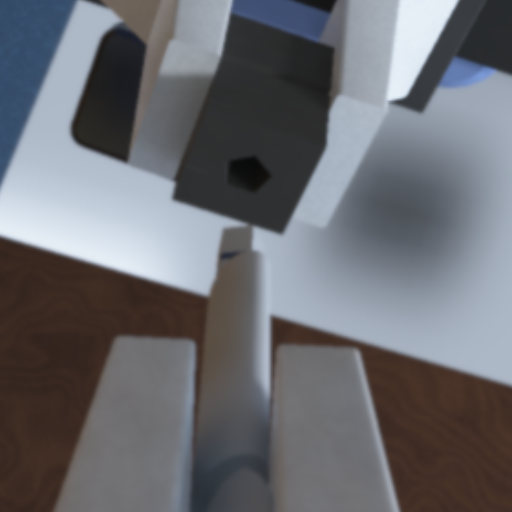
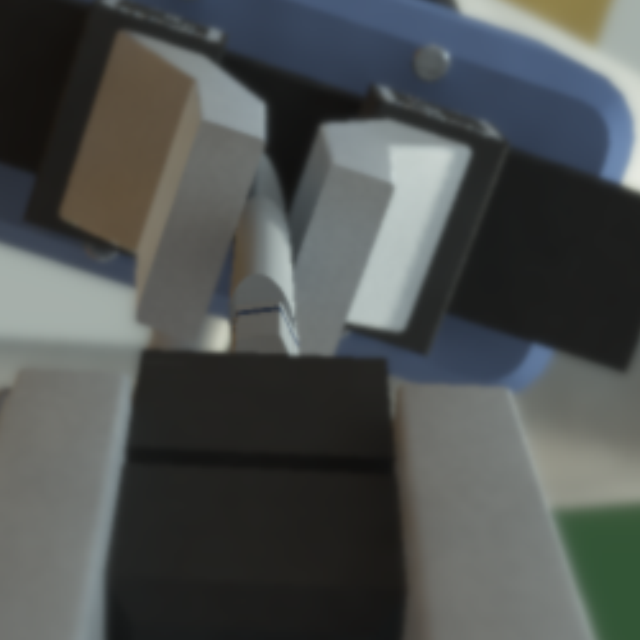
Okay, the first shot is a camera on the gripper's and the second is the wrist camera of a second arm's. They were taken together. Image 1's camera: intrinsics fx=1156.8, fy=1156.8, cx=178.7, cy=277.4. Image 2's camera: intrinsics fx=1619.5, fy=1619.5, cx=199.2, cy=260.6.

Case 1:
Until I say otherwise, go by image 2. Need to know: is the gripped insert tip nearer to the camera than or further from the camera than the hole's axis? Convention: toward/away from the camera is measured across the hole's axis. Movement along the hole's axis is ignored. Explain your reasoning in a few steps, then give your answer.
Leading end at (261, 364), hole at (259, 456)
Gap along the axis ≈ 16.7 mm
Pushed straight in, it lands at (256, 498)
Its miss has a component of 41.9 px further from the camera
Scale that way ≈ 12.42 px/mm
Offset = 41.9 / 12.42 = 3.4 mm
Answer: further
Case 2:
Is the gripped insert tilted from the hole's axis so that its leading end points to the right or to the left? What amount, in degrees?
0 degrees
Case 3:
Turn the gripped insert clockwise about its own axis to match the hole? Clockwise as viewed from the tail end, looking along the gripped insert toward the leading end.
no
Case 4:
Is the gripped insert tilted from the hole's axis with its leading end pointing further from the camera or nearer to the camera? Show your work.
Leading end at (261, 364)
50 mm back along its center line: (263, 229)
If it were straight, that would be at (272, 106)
The difference has a component of 116.1 px further from the camera
At about 8.73 px/mm, that's 116.1 / 8.73 = 13.3 mm
Its tail end leans asin(13.3 / 50) = 15° that way, so its leading end points nearer to the camera
Answer: nearer
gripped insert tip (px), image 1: (240, 243)
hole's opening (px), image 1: (246, 174)
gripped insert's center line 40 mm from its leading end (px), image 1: (230, 461)
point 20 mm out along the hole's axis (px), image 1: (229, 283)
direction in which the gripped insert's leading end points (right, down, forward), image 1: [0.07, -0.49, 0.87]
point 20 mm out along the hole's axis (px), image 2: (265, 304)
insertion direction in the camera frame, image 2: [-0.05, 0.47, -0.88]
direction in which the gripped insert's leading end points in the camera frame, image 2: [-0.04, 0.22, -0.97]
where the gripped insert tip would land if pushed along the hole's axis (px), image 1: (254, 154)
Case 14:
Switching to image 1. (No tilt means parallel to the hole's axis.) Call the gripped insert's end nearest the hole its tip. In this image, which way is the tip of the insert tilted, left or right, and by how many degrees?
Left, 3 degrees
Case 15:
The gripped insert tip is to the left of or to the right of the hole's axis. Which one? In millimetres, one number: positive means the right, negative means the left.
0.6
